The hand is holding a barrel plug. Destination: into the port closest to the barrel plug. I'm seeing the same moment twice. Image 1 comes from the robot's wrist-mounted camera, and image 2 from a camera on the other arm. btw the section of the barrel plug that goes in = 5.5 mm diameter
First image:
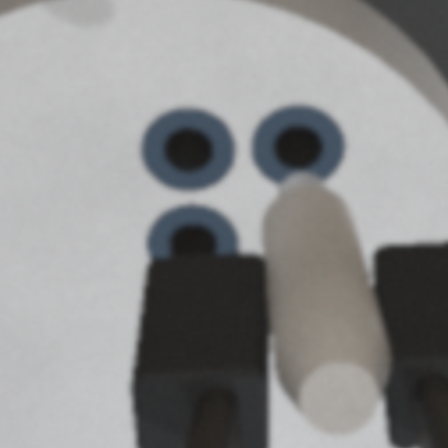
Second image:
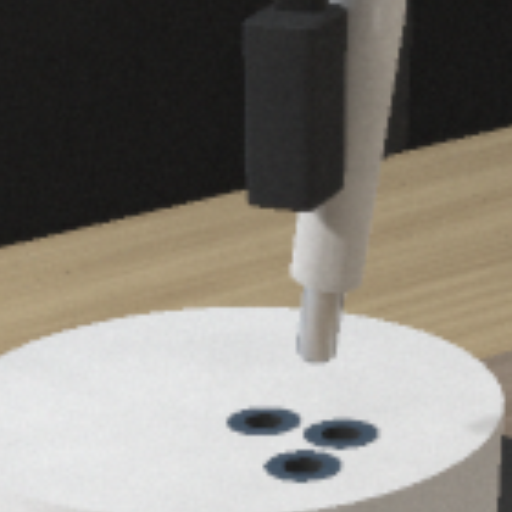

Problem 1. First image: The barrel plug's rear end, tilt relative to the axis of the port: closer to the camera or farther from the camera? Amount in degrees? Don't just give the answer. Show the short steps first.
If it were straight, the barrel plug would be seen about 28° from end-on
It's seen about 18° from end-on
Its rear end leans 28 - 18 = 10° closer to the camera, so its tip points farther from the camera
Answer: 10 degrees closer

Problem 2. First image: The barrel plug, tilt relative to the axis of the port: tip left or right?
Left

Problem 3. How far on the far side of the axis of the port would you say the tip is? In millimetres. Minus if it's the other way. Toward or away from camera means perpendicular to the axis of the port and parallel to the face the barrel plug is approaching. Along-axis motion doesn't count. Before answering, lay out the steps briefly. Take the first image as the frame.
The first image: tip at [302, 195], port at [298, 147]
The second image: tip at [314, 357], port at [303, 466]
Let g be the gap along the axis, d the offset away from the first image's camera, and s the offset to the right in the first image
s ≈ 0.2 mm
In the first image it looks 5.1 mm out along the axis: 0.45 g + 0.89 d = 5.1
In the second image it looks 13.8 mm out along the axis: 0.93 g + 0.16 d - 0.34 s = 13.8
Solving: g = 15.3 mm, d = -2.0 mm
Answer: -2.0
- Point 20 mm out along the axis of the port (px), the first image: [301, 233]
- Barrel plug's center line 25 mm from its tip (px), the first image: [317, 279]
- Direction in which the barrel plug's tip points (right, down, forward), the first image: [-0.09, -0.22, 0.97]
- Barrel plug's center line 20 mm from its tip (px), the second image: [336, 205]
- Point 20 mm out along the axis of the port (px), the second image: [301, 318]
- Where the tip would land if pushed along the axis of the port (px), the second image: [315, 468]
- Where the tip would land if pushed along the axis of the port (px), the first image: [299, 131]

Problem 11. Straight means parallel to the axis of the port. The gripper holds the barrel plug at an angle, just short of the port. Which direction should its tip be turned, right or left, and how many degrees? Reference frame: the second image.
Right, 8 degrees

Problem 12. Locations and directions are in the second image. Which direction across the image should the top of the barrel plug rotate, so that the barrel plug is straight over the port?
Left
